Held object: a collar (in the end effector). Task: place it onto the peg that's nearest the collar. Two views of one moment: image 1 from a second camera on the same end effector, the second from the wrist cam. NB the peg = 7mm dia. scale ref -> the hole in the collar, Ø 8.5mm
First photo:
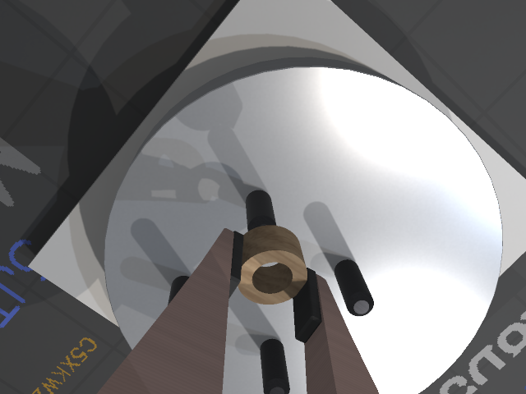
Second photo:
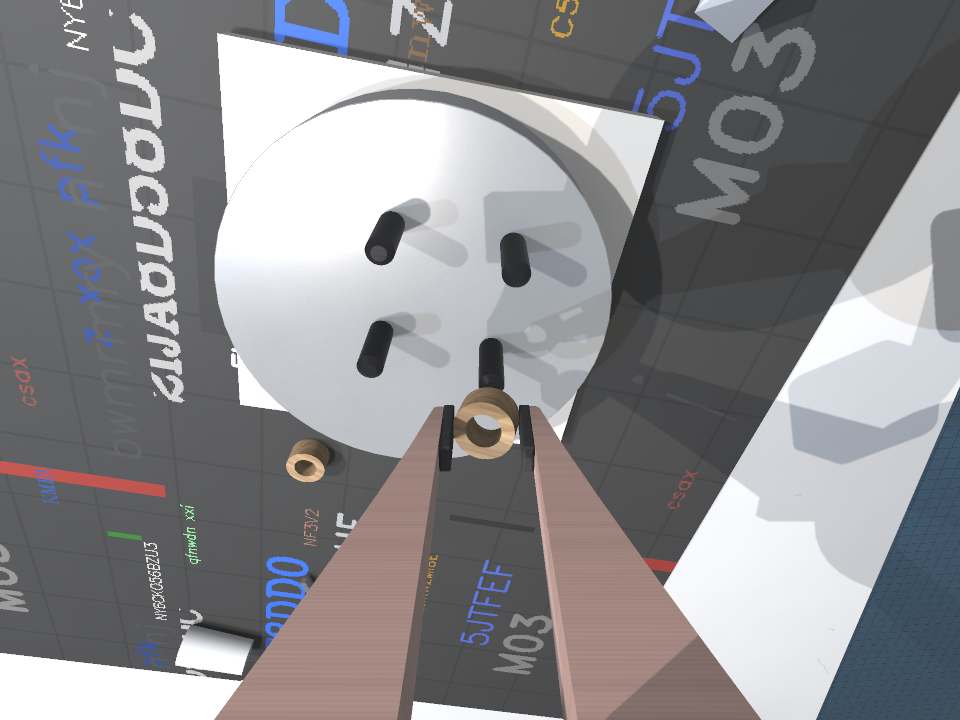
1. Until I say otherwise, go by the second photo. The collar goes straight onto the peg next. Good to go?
No. Tilt the collar's tail end 10° right and 11° away from the camera, pivoting on its leading end. Then guide it straight on.
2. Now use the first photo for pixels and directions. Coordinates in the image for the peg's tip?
(262, 231)
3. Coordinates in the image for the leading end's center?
(267, 251)
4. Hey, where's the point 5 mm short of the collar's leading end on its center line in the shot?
(270, 266)
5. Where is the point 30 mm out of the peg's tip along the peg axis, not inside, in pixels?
(270, 290)
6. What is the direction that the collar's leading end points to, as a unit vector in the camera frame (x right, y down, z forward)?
[-0.12, -0.55, 0.83]
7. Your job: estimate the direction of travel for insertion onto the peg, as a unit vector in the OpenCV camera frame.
[-0.05, -0.32, 0.94]
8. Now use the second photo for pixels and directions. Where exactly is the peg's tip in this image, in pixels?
(491, 388)
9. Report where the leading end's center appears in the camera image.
(490, 414)
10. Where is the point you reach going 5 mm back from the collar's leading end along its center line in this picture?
(486, 423)
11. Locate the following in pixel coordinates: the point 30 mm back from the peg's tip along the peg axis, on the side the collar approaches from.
(492, 467)
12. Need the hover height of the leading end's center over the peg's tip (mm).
11.2 mm
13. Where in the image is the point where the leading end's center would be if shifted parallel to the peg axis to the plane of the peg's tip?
(489, 388)
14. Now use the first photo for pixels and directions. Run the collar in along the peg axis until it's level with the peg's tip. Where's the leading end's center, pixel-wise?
(264, 232)
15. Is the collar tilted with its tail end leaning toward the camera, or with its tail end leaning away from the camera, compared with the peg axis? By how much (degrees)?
away, 15°
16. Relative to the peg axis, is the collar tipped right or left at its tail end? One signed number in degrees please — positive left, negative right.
-2
